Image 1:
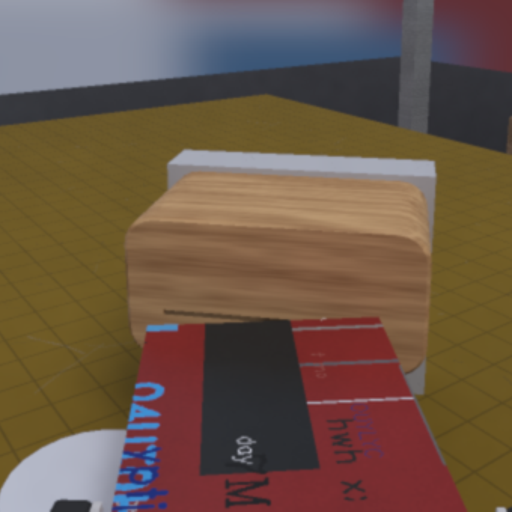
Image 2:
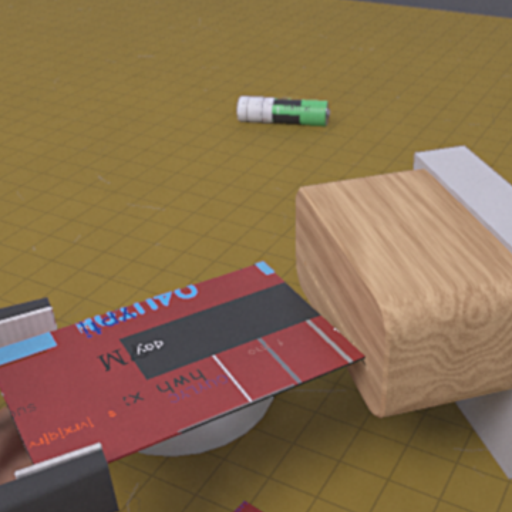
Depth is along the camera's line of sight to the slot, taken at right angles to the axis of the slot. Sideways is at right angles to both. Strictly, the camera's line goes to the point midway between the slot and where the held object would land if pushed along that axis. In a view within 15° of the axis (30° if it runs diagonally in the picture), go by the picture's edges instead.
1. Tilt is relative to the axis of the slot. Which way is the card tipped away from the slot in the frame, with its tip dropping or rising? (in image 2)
rising

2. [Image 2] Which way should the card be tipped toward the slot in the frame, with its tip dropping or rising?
dropping

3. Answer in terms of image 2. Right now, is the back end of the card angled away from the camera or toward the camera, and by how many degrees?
Toward the camera, 12 degrees

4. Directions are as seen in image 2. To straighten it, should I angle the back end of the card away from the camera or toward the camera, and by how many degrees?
Away from the camera, 12 degrees

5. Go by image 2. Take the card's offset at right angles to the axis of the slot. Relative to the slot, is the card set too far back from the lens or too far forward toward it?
Too far forward toward the lens, 1.7 mm.

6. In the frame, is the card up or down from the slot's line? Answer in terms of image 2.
It's up from the line in the frame.

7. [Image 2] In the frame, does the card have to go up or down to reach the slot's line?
It has to go down in the frame.
